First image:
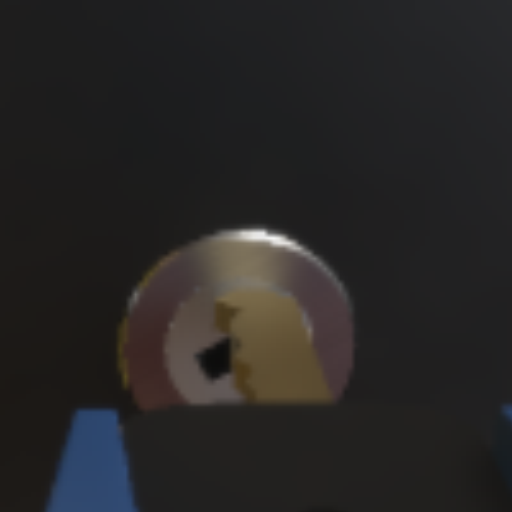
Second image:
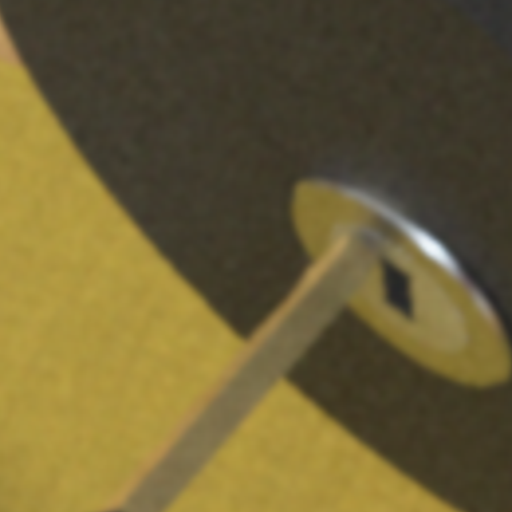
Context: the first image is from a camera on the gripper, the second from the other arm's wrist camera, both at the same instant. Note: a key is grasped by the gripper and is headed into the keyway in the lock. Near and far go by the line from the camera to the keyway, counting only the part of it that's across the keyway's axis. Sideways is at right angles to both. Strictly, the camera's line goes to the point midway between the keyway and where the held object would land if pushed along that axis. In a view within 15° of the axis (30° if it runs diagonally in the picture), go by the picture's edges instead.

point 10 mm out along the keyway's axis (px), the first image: [251, 385]
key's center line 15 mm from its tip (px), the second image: [236, 390]
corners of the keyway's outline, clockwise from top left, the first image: [193, 355], [269, 314], [285, 342], [209, 383]
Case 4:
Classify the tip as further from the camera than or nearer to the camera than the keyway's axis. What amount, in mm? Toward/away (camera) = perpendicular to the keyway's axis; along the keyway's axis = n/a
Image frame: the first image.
nearer, 3.9 mm
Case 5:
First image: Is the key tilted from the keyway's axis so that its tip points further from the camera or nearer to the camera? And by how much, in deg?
nearer, 1°
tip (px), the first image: [249, 303]
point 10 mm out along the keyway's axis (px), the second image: [315, 379]
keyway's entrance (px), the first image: [239, 348]
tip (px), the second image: [360, 248]
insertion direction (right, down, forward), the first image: [-0.04, -0.26, 0.96]
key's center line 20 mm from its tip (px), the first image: [273, 382]
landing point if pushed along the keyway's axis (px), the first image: [249, 302]
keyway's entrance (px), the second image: [397, 288]
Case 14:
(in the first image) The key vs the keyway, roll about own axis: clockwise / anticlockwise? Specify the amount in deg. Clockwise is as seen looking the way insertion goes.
clockwise, 30°
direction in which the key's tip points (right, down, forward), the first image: [-0.03, -0.29, 0.96]
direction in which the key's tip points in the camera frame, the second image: [0.59, -0.75, 0.30]
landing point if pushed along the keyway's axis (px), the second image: [361, 246]
